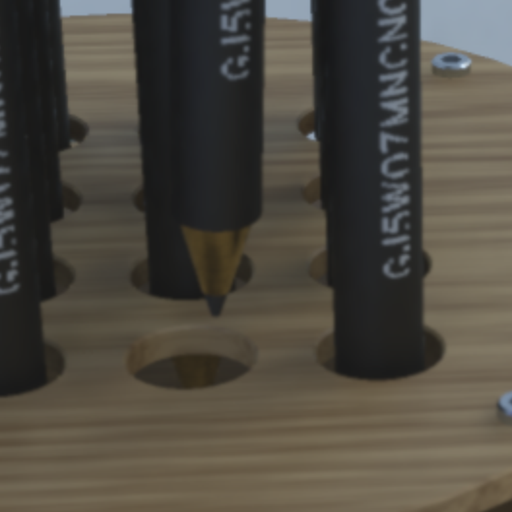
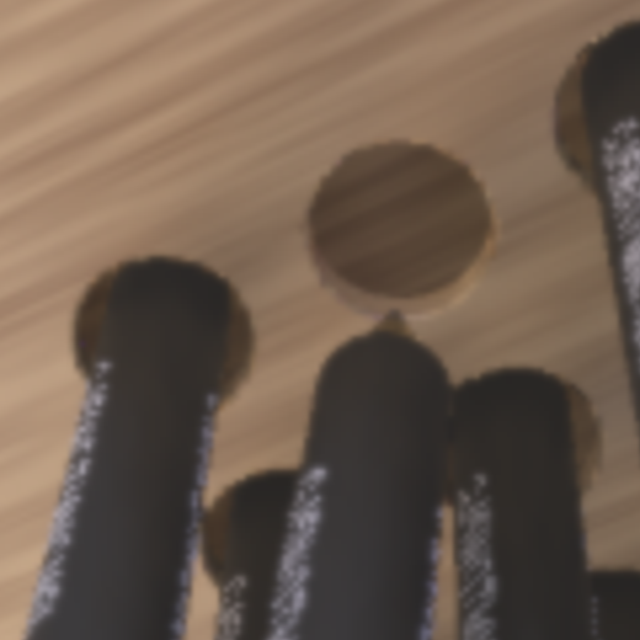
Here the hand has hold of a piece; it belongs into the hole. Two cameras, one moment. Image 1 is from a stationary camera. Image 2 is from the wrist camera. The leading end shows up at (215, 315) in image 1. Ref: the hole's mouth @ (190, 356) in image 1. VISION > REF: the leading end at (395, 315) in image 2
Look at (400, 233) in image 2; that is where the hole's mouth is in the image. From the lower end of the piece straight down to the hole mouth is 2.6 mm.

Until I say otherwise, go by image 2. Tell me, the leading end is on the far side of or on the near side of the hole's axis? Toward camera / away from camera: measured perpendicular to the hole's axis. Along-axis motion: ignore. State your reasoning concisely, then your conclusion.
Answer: Image 2: leading end at (395, 315), hole at (400, 233)
Image 1: leading end at (215, 315), hole at (190, 356)
Let g be the gap along the axis, d the offset away from image 2's camera, and s the offset to the right in image 2
s ≈ -0.3 mm
In image 2 it looks 6.7 mm out along the axis: 0.4 g + 0.92 d = 6.7
In image 1 it looks 4.8 mm out along the axis: 0.88 g + 0.42 d + 0.23 s = 4.8
Solving: g = 2.6 mm, d = 6.2 mm
Answer: far side

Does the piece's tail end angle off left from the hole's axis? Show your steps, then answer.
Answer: Leading end at (395, 315)
30 mm back along its center line: (369, 496)
If it were straight, that would be at (393, 497)
The difference has a component of 23.3 px left
At about 13.77 px/mm, that's 23.3 / 13.77 = 1.7 mm
Its tail end leans asin(1.7 / 30) = 3° that way, so its leading end points right
Answer: yes
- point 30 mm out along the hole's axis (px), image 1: (177, 126)
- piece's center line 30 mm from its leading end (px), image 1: (217, 88)
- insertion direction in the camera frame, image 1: [-0.02, 0.89, 0.47]
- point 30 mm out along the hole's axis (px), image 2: (398, 404)
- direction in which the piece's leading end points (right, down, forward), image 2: [0.08, -0.59, 0.81]
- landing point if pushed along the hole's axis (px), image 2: (395, 302)
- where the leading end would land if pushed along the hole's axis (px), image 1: (216, 334)

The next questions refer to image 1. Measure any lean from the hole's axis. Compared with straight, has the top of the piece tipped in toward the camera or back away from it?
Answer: It has tipped 2 degrees in toward the camera.

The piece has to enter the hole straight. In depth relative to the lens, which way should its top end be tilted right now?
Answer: Away from the lens
